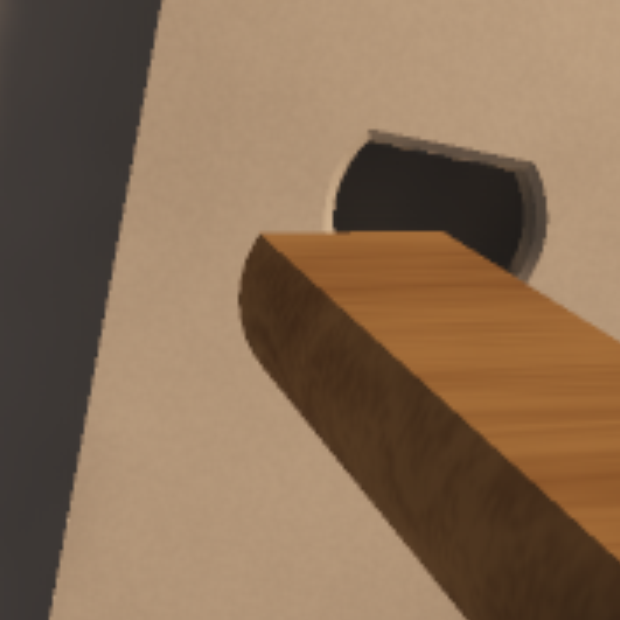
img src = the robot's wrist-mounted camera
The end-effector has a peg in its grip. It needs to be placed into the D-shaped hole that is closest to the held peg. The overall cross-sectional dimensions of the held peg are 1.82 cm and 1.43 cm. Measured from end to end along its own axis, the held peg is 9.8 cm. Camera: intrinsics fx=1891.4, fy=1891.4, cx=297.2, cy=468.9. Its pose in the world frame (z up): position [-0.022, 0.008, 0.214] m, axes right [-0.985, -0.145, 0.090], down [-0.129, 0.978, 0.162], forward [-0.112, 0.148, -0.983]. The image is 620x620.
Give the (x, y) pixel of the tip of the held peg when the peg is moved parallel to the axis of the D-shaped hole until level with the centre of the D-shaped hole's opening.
x=304, y=267
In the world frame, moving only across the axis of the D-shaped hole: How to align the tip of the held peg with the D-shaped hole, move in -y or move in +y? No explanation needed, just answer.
-y
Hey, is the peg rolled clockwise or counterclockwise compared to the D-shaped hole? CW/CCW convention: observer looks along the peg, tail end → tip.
Counterclockwise
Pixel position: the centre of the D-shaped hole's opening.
x=436, y=219
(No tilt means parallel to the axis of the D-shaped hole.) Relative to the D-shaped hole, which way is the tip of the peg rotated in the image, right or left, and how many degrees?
Left, 7.3 degrees
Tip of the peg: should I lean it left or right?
Right.
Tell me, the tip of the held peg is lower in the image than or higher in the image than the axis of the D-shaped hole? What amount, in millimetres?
Lower, 4.8 mm
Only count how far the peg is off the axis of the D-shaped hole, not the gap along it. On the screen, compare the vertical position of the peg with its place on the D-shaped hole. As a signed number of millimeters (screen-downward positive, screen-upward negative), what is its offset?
+4.8 mm
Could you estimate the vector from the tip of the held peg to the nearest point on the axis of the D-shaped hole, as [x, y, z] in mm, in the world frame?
[-12.5, -6.7, 0.0]
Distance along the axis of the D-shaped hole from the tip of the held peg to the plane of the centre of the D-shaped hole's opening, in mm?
Unclear from nearly end-on: roughly 29 to 49 mm. A look from the side would help.
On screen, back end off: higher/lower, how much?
Lower, 8.0°
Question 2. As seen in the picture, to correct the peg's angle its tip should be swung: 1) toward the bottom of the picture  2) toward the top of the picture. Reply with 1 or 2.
1
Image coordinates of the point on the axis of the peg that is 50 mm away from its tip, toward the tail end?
x=558, y=477
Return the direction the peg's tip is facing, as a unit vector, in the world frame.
[0.15, -0.12, -0.98]
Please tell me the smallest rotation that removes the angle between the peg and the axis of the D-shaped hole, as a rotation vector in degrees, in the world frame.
[7, 8, 0]
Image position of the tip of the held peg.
x=346, y=293
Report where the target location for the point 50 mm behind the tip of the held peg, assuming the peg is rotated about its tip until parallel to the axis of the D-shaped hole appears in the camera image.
x=451, y=357
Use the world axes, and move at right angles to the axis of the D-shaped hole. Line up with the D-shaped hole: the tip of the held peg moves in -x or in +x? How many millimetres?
-x, 12.5 mm
